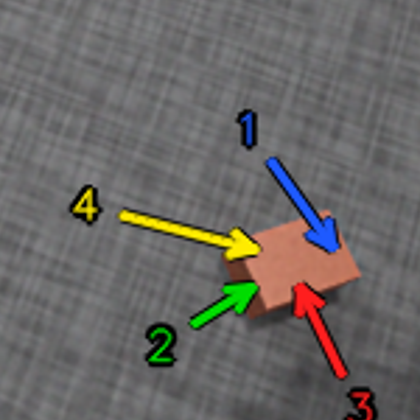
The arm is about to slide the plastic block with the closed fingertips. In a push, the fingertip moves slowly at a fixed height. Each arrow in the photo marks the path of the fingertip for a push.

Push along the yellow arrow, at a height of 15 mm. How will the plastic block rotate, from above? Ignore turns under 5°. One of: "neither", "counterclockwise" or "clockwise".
neither
